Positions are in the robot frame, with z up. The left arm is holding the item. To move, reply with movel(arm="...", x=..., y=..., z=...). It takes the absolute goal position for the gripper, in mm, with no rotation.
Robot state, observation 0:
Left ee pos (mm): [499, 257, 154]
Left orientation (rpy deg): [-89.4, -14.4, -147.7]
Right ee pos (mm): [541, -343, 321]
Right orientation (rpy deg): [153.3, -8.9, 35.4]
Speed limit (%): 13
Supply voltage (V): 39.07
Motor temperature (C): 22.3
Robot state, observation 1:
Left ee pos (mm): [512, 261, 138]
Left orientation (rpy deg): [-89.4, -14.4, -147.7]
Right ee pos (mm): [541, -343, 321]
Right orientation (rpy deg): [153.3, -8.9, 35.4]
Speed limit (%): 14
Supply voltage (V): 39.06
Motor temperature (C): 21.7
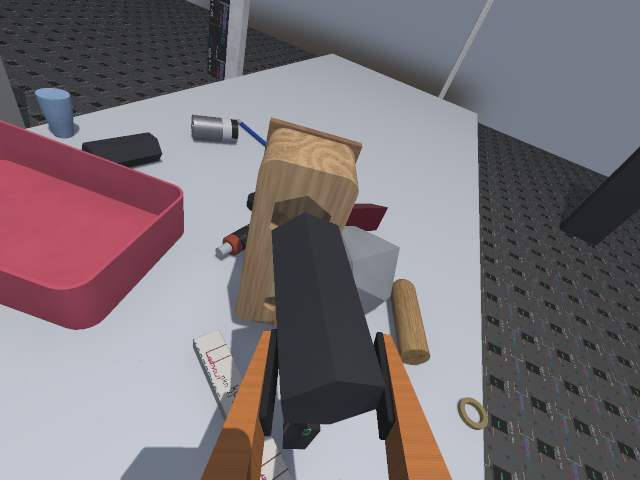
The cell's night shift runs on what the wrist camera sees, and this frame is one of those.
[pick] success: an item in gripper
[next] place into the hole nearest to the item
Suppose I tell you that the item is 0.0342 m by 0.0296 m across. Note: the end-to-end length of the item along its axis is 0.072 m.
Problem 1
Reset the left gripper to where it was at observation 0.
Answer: movel(arm="left", x=499, y=257, z=154)

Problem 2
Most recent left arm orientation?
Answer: [-89.4, -14.4, -147.7]
